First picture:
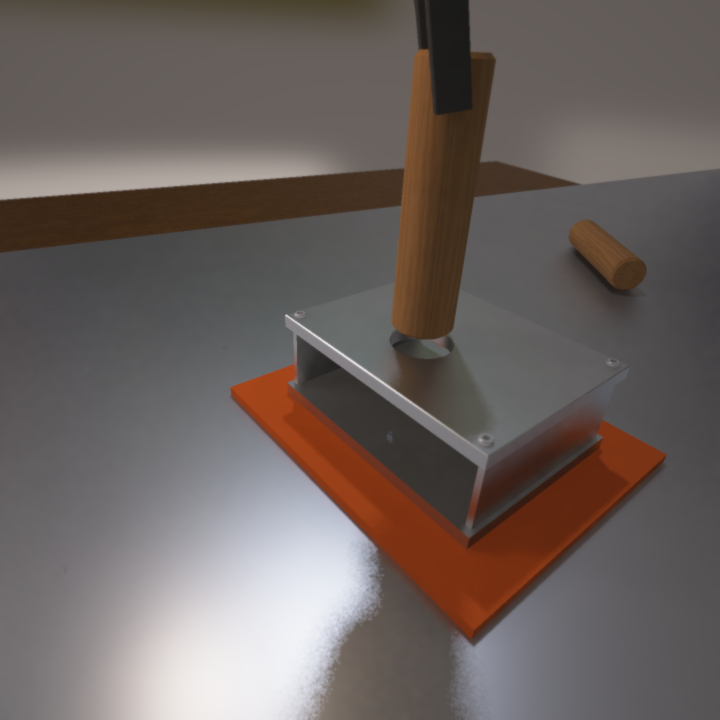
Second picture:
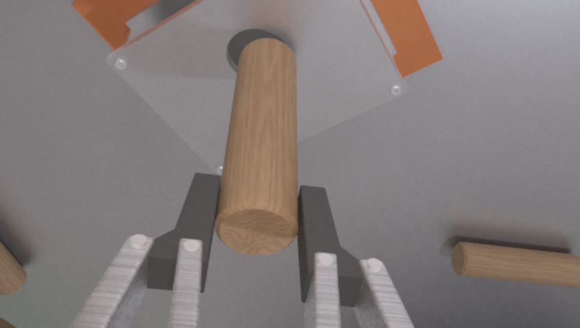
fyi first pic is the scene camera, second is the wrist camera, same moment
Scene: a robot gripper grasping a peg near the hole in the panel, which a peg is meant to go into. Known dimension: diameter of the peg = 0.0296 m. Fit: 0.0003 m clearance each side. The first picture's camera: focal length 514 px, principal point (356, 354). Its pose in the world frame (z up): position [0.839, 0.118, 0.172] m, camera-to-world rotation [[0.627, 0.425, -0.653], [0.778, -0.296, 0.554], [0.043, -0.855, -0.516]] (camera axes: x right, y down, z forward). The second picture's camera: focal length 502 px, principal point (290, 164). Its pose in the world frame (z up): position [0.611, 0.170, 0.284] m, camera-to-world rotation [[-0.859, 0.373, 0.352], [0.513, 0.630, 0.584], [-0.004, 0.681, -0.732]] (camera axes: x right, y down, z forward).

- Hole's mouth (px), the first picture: (421, 342)
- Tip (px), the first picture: (421, 326)
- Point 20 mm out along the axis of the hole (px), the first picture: (426, 303)
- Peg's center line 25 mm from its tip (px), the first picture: (427, 277)
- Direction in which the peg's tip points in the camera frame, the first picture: [-0.04, 0.86, 0.52]
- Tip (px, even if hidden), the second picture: (267, 62)
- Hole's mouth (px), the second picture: (255, 55)
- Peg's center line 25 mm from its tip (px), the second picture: (265, 89)
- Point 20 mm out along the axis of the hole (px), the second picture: (253, 76)
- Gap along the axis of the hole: 5 mm
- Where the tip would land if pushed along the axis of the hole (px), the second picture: (268, 57)
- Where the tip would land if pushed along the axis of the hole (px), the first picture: (420, 335)

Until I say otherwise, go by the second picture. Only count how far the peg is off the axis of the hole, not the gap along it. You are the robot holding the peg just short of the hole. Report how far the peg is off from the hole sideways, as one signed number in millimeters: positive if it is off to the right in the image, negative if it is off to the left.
+7 mm

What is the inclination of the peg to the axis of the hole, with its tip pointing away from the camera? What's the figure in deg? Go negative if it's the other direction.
0

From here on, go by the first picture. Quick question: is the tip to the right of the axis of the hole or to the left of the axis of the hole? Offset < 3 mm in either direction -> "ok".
ok
